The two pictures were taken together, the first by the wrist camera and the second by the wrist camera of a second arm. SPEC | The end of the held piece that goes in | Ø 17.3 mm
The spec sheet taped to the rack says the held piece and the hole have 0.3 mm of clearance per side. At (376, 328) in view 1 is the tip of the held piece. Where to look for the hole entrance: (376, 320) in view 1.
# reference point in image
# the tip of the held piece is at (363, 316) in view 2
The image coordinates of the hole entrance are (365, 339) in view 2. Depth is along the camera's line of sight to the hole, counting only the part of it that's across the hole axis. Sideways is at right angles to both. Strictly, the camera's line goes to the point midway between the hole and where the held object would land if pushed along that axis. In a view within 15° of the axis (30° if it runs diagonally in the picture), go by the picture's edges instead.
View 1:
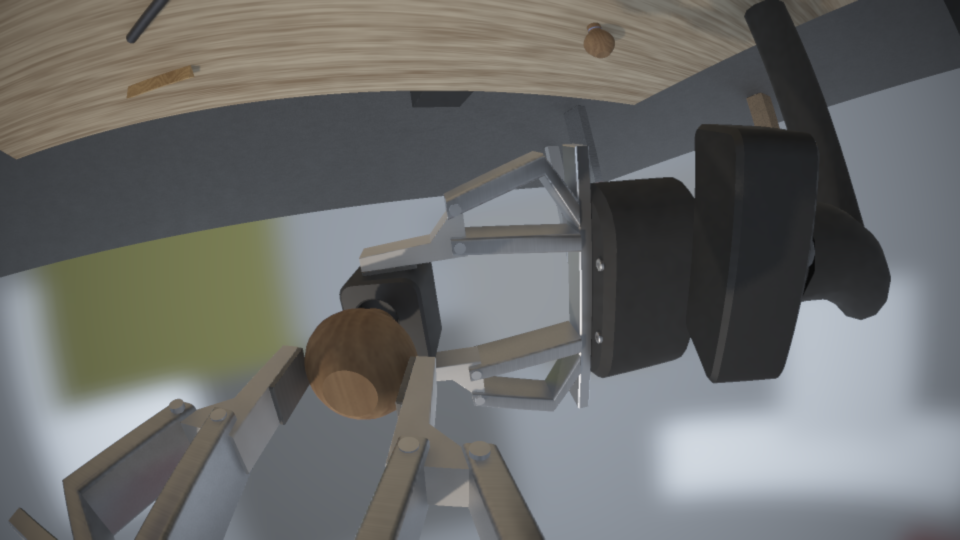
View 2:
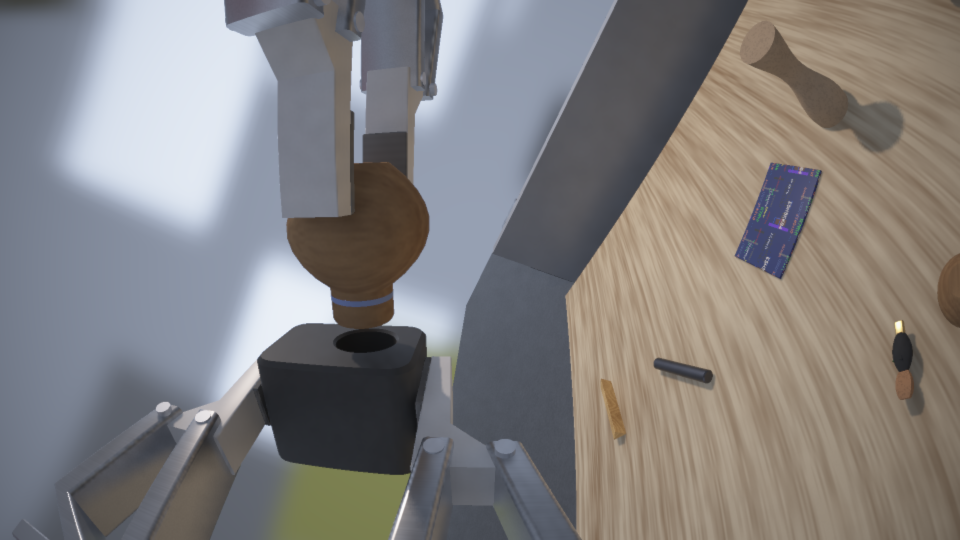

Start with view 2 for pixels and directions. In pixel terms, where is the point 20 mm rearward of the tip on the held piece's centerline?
(359, 246)

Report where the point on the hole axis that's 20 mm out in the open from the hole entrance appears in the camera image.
(360, 272)

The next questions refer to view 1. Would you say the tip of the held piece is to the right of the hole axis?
Yes

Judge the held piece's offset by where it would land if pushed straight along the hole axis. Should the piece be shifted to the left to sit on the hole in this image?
Yes

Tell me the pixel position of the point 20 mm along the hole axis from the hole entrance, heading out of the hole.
(362, 346)

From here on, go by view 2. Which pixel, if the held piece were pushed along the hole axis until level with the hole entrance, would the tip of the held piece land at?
(366, 342)

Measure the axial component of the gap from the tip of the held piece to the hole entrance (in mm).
7.7

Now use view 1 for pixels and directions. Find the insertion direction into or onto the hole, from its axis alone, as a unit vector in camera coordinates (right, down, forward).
[0.03, -0.35, 0.94]

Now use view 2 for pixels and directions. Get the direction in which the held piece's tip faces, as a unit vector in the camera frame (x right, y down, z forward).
[-0.02, 0.96, 0.27]

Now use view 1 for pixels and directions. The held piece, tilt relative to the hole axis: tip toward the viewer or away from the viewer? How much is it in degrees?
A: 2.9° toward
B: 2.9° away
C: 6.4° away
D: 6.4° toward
B

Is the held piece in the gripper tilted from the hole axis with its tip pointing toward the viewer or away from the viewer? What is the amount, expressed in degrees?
2.9° away

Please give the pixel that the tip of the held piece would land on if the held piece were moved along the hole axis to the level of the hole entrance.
(380, 318)

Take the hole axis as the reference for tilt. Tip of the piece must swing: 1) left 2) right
2

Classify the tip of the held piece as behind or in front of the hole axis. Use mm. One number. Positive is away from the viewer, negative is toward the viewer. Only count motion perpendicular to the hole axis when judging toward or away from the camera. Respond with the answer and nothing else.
-1.9

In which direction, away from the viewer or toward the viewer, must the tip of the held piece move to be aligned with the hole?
Away

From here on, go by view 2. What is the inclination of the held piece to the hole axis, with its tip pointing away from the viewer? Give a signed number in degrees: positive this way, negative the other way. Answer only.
3.9

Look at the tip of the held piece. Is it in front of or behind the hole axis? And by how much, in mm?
2.3 mm in front

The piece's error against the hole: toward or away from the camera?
Toward
